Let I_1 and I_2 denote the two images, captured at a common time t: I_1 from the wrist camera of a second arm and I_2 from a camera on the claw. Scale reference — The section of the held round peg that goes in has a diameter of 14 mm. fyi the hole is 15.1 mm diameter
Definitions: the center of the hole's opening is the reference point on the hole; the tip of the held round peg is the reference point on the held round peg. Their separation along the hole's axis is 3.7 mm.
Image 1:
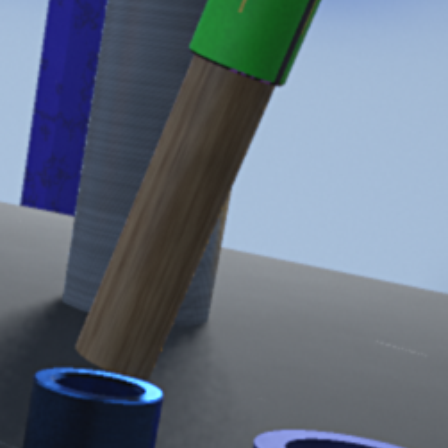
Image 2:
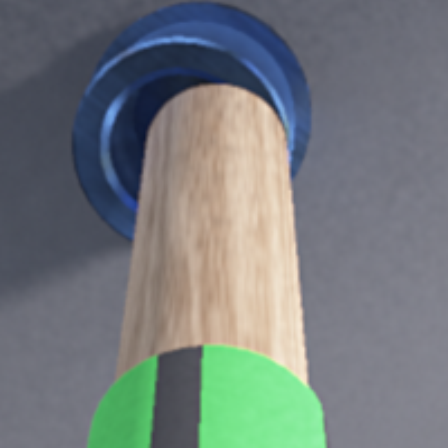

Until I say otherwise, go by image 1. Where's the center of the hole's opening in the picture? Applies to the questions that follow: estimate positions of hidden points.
[98, 384]
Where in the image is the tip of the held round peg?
[113, 360]
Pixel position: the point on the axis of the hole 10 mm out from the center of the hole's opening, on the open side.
[107, 326]
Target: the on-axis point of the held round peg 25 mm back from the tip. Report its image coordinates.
[169, 225]
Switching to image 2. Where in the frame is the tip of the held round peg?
[217, 151]
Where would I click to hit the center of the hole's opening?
[181, 148]
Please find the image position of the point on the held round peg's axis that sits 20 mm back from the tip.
[215, 238]
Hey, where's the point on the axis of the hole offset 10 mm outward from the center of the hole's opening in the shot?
[171, 165]
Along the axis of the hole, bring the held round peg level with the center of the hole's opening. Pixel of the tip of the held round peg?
[219, 145]
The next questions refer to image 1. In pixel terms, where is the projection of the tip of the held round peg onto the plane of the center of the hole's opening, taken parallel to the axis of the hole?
[109, 381]
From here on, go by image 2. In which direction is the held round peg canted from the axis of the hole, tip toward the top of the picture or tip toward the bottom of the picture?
up
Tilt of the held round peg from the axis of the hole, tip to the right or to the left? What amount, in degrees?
3° left
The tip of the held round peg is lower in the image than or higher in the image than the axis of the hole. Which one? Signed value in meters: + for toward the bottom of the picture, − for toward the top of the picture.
-0.0004
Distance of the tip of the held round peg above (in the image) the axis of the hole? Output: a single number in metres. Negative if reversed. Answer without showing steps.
0.0004
